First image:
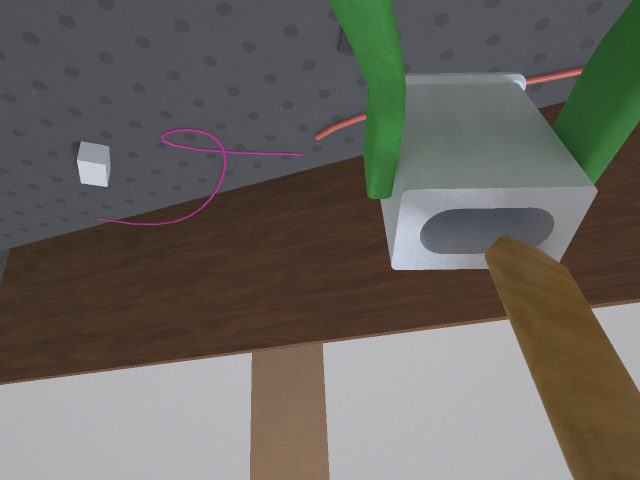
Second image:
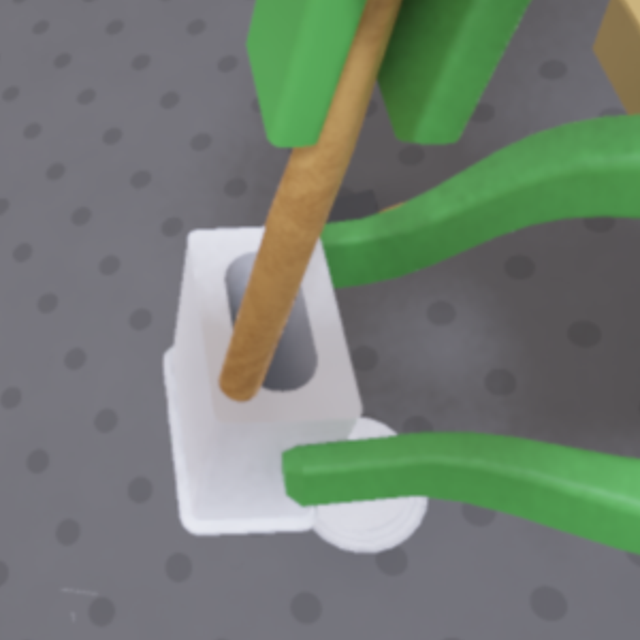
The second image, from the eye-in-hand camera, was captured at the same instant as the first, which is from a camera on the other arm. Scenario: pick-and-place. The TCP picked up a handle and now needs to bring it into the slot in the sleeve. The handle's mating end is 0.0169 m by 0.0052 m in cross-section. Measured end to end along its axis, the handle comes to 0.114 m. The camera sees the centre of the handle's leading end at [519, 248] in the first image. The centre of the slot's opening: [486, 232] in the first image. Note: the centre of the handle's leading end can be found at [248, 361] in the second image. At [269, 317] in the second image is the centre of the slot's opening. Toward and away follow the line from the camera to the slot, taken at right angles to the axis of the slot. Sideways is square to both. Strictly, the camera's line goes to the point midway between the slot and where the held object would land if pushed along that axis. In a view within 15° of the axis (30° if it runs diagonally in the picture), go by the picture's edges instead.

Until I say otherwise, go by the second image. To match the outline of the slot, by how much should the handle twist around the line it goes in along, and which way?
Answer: Anticlockwise, 28°.
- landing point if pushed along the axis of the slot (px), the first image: [518, 247]

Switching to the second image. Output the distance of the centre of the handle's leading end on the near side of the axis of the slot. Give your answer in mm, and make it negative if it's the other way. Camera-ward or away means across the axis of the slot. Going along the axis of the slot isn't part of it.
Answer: 7.7

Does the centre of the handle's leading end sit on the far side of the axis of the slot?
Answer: no
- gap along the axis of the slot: 0.3 mm
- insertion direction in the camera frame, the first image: [-0.01, -0.70, 0.71]

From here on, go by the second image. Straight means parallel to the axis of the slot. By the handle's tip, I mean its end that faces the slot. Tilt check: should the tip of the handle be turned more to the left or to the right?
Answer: right

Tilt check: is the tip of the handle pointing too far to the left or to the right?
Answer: left
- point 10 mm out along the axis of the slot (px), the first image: [504, 277]

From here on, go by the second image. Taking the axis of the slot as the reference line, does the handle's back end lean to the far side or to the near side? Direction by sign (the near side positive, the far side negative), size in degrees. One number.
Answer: -1

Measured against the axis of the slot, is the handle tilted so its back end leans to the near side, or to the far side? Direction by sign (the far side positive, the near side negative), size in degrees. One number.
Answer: 1
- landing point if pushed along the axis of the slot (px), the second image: [248, 362]
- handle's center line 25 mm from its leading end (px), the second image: [287, 251]

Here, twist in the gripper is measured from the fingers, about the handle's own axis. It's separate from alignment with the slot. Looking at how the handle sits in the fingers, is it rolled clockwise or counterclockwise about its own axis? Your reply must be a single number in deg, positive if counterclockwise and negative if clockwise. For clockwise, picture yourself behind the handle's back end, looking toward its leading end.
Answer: -28
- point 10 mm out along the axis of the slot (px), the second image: [281, 277]

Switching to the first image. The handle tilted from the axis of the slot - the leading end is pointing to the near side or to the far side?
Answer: far side

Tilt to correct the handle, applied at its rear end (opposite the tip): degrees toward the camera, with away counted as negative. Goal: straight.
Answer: -2°
